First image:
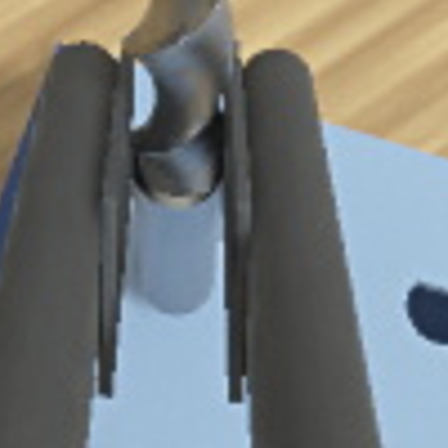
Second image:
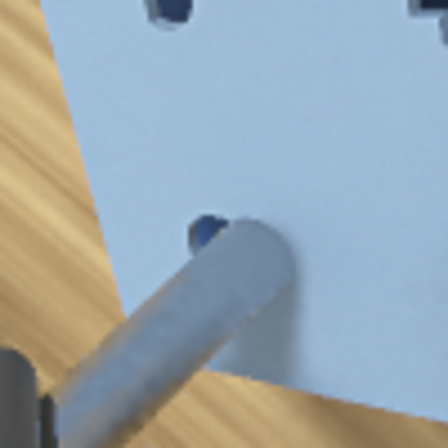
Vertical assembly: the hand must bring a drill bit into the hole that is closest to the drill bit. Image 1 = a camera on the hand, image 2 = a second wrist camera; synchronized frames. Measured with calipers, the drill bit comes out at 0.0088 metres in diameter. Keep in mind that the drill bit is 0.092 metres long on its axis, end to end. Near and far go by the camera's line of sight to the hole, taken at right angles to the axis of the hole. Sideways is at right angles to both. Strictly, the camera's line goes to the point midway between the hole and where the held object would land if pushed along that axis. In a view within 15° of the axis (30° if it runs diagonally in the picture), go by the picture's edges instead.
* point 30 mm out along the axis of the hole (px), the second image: [57, 400]
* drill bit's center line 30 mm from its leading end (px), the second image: [100, 404]
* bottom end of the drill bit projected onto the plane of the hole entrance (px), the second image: [265, 246]
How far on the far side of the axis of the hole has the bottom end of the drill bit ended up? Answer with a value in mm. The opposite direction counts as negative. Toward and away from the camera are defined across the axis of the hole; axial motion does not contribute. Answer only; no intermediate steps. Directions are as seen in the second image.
-5.6
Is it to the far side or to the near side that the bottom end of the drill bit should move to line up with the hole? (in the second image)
far side
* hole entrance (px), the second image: [221, 251]
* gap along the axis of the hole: 0.7 mm
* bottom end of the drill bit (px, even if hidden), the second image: [262, 249]
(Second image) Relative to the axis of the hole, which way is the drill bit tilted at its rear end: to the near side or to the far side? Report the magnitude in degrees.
near side, 1 degree
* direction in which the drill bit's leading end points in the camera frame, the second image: [0.64, -0.43, 0.64]
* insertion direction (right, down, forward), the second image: [0.65, -0.43, 0.63]
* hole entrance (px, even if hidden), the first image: [180, 224]
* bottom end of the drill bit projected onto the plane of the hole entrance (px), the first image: [176, 279]
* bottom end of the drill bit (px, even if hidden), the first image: [176, 277]
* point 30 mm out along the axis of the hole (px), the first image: [182, 132]
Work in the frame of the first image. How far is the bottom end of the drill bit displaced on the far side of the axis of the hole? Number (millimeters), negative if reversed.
-6.3
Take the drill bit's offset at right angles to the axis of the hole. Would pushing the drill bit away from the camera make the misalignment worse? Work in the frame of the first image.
No
